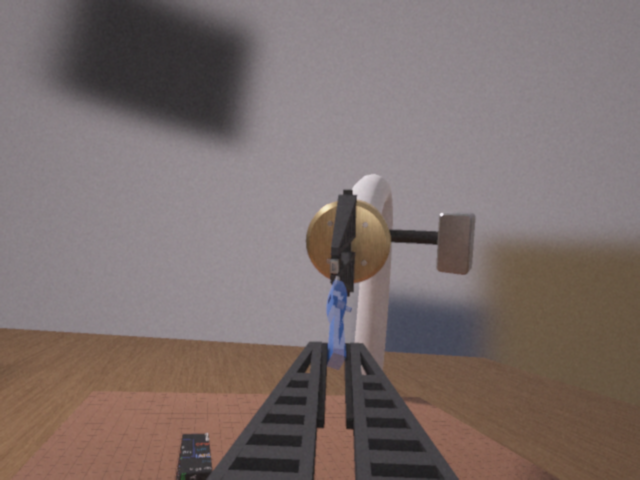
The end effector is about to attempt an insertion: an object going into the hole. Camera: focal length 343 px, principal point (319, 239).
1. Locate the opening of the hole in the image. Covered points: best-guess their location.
(333, 267)
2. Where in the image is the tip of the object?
(336, 279)
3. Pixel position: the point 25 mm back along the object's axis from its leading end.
(336, 305)
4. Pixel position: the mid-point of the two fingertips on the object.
(336, 346)
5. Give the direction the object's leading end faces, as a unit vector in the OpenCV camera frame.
[0.05, -0.39, 0.92]
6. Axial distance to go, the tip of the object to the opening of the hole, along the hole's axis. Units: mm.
Hard to tell when looking along the axis: probably 21 to 43 mm. A look from the side would settle it.
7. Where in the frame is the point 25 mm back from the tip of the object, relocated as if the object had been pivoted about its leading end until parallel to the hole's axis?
(330, 293)
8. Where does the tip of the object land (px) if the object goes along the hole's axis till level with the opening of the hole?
(341, 269)
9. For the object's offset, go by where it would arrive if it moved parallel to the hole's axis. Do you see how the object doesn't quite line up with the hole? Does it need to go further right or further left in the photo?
It needs to go further left.
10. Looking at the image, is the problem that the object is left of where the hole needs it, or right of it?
It's right of it.
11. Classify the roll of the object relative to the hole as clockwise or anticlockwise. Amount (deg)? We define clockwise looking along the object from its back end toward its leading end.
Hard to tell from this view: somewhere between 29° clockwise and 2° anticlockwise. I'd look again from closer, or from another side.
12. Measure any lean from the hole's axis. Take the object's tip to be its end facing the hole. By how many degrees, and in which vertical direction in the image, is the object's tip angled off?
15° up
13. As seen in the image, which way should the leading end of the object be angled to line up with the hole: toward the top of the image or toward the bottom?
bottom
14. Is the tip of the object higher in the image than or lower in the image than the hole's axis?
lower
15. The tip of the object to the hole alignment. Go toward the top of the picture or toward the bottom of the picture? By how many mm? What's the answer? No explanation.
up, 1.5 mm
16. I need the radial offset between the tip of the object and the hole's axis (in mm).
5.0 mm
